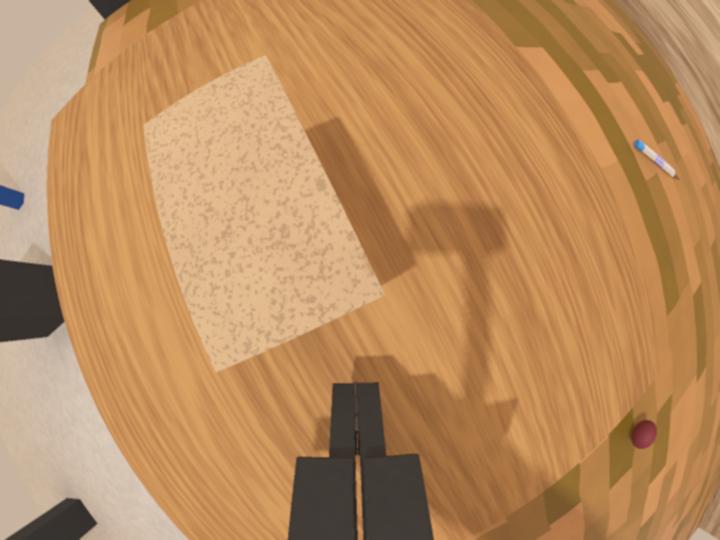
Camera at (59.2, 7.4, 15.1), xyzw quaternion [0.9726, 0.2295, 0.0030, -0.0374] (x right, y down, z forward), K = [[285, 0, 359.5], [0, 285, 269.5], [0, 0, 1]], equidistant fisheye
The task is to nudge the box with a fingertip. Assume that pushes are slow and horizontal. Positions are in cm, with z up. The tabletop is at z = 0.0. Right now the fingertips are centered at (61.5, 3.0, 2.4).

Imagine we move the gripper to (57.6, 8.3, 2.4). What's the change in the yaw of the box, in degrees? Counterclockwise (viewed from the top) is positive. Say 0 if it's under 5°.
14
